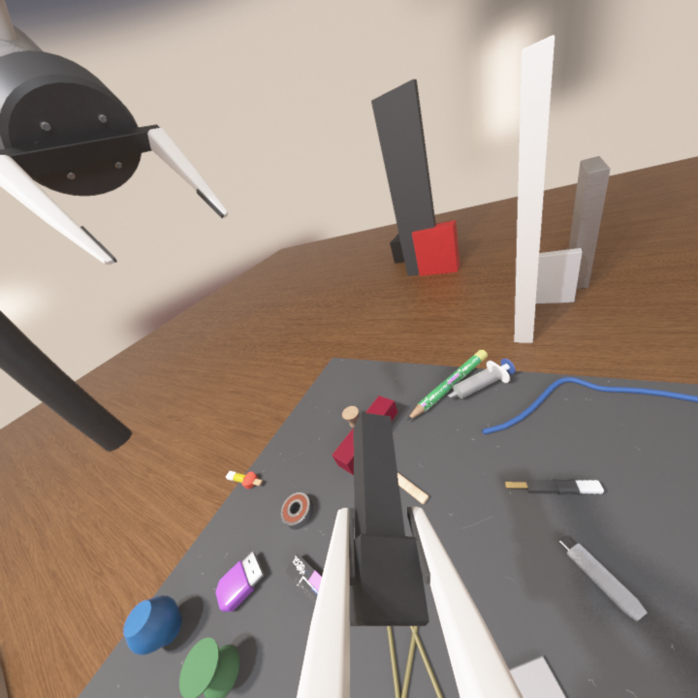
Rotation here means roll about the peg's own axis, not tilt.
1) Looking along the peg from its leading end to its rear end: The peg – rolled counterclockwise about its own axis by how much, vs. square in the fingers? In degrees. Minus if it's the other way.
16
